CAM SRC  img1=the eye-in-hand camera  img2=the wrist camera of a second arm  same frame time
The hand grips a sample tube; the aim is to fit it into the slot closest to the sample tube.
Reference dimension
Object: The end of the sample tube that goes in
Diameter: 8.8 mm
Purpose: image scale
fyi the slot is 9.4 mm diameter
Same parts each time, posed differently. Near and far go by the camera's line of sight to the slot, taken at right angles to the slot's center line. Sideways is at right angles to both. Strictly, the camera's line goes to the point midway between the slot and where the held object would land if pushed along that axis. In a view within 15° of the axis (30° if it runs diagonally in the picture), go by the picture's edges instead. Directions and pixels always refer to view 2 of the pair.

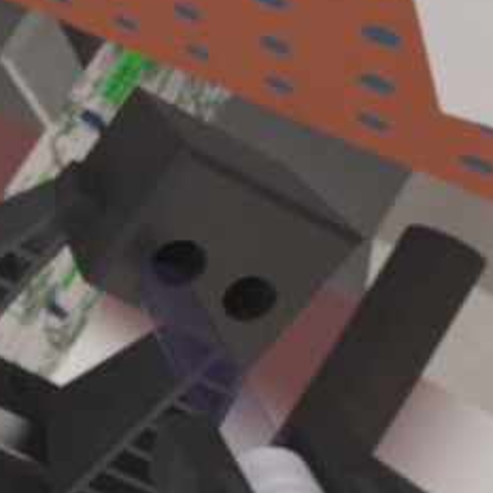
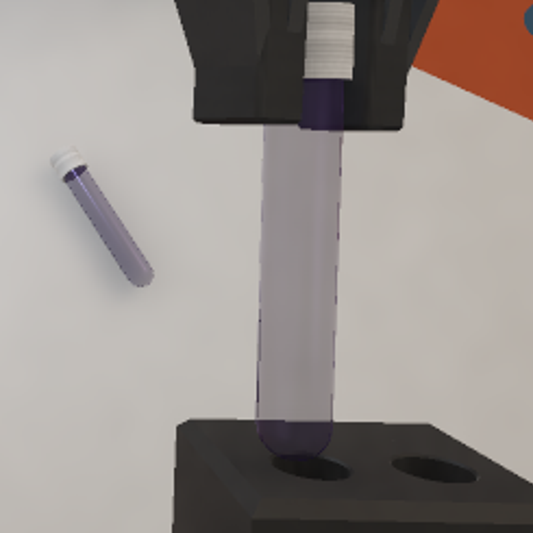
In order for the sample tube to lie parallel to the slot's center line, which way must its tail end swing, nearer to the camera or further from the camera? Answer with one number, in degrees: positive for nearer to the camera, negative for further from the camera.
-1
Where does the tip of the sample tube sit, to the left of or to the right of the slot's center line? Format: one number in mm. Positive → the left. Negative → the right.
2.1
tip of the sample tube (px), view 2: (292, 458)
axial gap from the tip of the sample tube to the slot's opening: 2.0 mm

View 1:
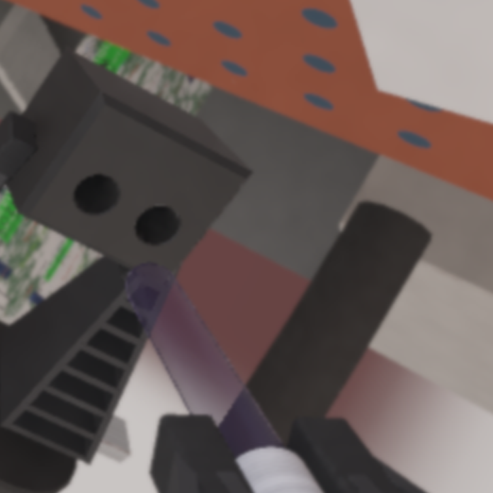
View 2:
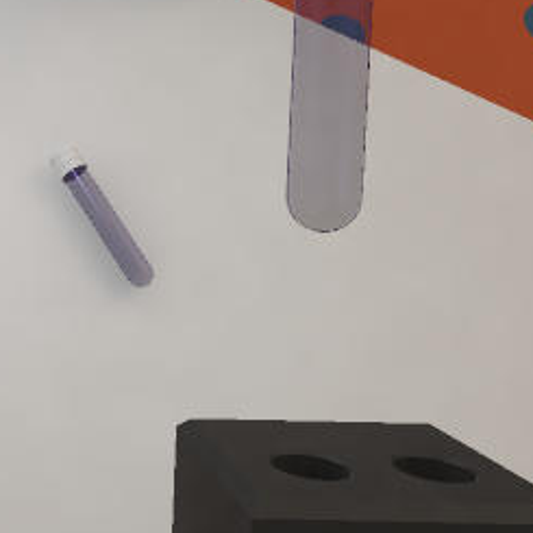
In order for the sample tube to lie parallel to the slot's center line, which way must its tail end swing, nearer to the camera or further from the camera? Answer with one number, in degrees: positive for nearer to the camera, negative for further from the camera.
0
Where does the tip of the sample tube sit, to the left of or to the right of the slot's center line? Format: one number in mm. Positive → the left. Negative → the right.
0.0
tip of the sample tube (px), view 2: (321, 231)
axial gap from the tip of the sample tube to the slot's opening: 29.9 mm

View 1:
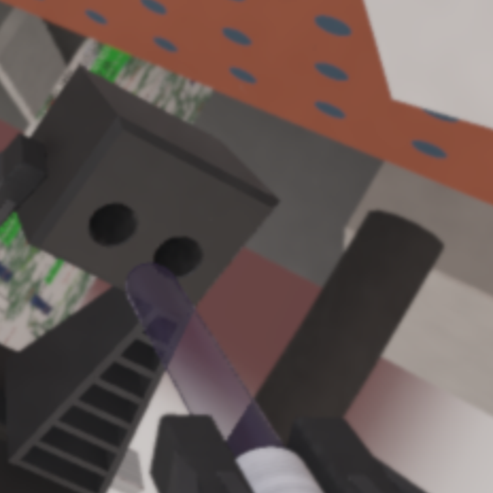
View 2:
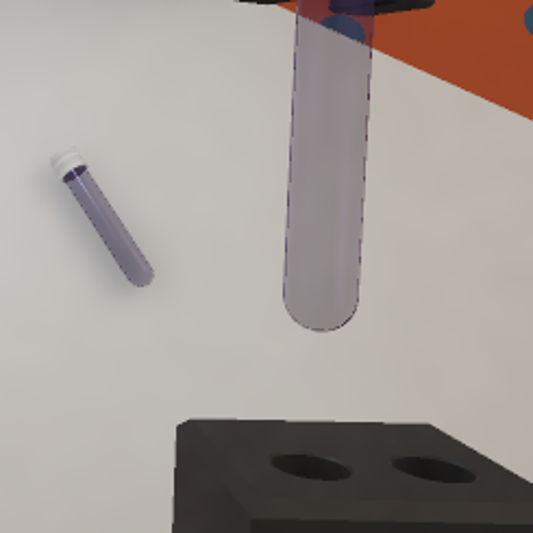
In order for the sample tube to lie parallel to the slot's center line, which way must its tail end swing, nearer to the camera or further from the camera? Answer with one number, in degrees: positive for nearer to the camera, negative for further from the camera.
0
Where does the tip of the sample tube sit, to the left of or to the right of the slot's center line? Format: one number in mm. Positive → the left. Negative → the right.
-0.2
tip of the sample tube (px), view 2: (318, 330)
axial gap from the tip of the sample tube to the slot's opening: 17.4 mm
